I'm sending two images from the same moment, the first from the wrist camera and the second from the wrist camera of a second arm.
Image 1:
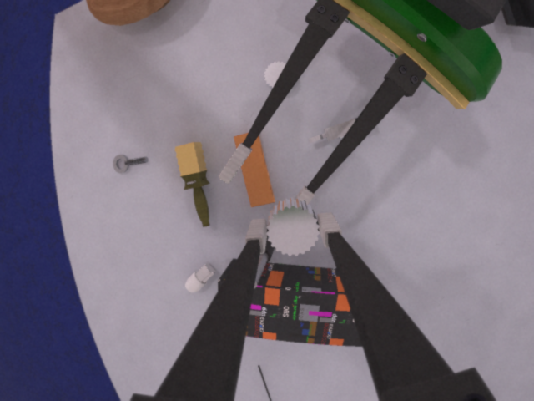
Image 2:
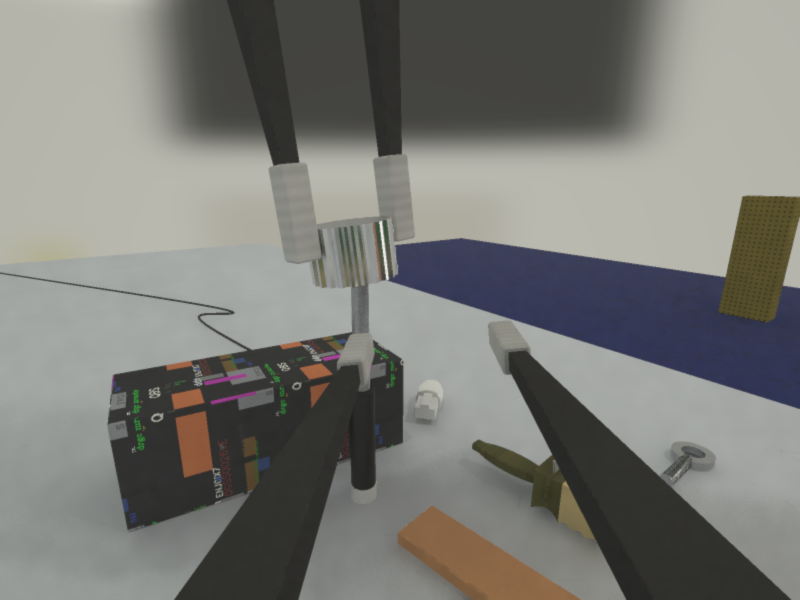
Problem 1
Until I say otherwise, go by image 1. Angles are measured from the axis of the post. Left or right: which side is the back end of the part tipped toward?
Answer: Right

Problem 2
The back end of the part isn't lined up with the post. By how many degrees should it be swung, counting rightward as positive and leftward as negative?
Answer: -6.4°

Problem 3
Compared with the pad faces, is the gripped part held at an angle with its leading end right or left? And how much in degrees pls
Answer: 0.0°

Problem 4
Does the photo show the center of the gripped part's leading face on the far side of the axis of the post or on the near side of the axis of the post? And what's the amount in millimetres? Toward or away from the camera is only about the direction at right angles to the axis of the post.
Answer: 47.4 mm to the near side

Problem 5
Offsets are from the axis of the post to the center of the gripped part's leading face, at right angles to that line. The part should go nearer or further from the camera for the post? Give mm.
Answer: Further, 47.4 mm.

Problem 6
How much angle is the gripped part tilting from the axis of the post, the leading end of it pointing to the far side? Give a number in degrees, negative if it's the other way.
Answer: -1.3
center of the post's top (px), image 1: [251, 284]
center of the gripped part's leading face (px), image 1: [292, 221]
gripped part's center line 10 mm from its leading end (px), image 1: [292, 228]
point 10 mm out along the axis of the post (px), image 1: [247, 292]
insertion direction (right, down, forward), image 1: [0.15, -0.19, 0.97]
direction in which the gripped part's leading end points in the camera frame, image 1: [0.05, -0.25, 0.97]
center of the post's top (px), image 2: [359, 285]
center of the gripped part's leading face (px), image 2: [355, 277]
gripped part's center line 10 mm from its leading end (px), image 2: [350, 240]
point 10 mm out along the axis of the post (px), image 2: [359, 259]
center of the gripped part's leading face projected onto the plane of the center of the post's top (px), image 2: [356, 325]
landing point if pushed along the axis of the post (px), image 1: [294, 214]
